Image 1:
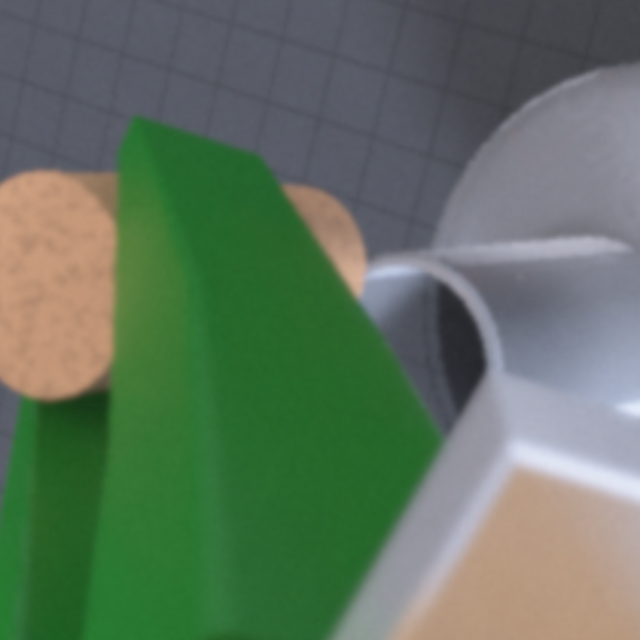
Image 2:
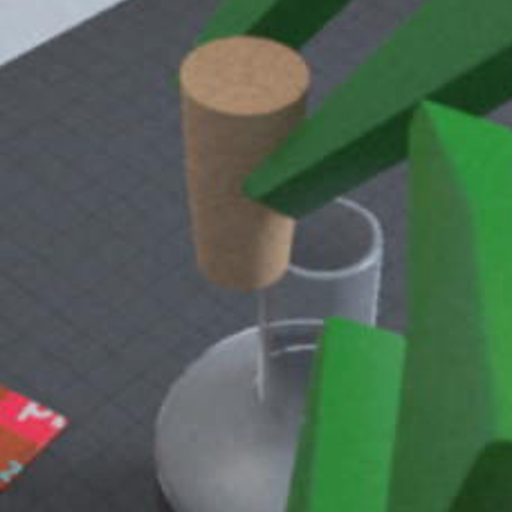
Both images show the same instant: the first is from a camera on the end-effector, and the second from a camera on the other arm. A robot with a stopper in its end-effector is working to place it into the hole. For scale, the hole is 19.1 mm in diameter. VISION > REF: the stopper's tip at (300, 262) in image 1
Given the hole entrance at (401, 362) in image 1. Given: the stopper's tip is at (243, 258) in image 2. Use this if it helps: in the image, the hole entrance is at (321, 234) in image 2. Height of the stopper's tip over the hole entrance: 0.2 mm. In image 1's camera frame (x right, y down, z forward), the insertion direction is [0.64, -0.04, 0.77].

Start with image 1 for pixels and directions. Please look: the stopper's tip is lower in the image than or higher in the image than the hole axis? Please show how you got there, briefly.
Leading end at (300, 262), hole at (401, 362)
Gap along the axis ≈ 0.2 mm
Pushed straight in, it lands at (301, 262)
Its miss has a component of 111.0 px toward the top of the picture
Scale that way ≈ 9.93 px/mm
Offset = 111.0 / 9.93 = 11.2 mm
So: Higher
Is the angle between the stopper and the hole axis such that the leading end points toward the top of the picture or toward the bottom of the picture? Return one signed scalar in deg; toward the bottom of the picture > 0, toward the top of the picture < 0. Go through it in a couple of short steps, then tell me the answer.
Leading end at (300, 262)
30 mm back along its center line: (113, 279)
If it were straight, that would be at (112, 278)
The difference has a component of 0.7 px toward the bottom of the picture
At about 10.97 px/mm, that's 0.7 / 10.97 = 0.1 mm
Its tail end leans asin(0.1 / 30) = 0° that way
So: 0
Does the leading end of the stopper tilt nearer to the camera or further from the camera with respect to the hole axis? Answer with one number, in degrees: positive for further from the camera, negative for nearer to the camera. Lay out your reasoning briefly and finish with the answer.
If it were straight, the stopper would be seen about 35° from end-on
It's seen about 34° from end-on
Its tail end leans 35 - 34 = 1° nearer to the camera, so its leading end points further from the camera
So: 1
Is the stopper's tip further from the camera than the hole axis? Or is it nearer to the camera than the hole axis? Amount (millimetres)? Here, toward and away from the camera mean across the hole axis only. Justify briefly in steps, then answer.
Image 1: leading end at (300, 262), hole at (401, 362)
Image 2: leading end at (243, 258), hole at (321, 234)
Let g be the gap along the axis, d the offset away from image 1's camera, and s the offset downward in image 1
s ≈ -11.2 mm
In image 1 it looks 8.4 mm out along the axis: 0.53 g + 0.85 d + 0.04 s = 8.4
In image 2 it looks -4.9 mm out along the axis: 0.73 g - 0.66 d - 0.17 s = -4.9
Solving: g = 0.1 mm, d = 10.4 mm
So: Further, 10.4 mm
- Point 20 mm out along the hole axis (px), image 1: (285, 381)
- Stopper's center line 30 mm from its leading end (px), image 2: (244, 123)
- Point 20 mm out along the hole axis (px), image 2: (326, 148)
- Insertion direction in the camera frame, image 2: [-0.08, 0.73, 0.68]
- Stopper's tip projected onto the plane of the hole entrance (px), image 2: (242, 259)
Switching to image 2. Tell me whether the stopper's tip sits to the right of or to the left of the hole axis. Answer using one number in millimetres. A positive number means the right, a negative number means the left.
-13.7
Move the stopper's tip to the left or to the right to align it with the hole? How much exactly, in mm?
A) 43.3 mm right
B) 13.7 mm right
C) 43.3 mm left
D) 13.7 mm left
B
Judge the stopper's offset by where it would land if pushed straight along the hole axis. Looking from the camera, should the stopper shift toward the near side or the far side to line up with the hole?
Far side
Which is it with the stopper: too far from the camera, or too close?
Too close to the camera, 6.9 mm.
